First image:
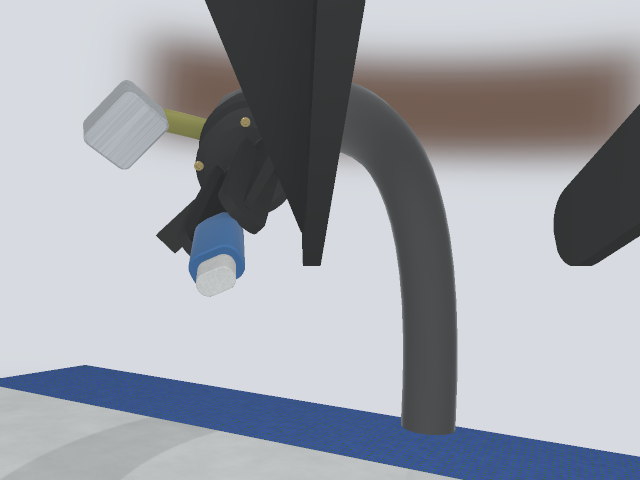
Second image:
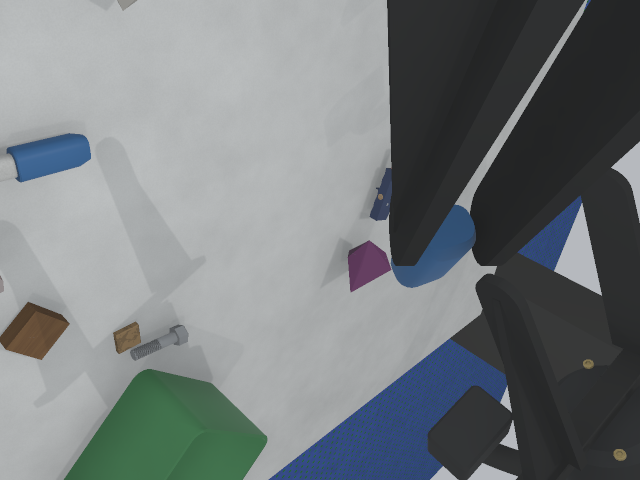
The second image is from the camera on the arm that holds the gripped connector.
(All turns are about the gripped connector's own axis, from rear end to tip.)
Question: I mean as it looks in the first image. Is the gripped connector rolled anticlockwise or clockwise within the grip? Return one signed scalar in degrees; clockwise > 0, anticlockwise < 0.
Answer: 20
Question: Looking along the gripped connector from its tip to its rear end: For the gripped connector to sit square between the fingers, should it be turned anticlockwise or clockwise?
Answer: anticlockwise
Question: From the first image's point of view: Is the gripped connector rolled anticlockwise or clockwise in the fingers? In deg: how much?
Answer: 20° clockwise
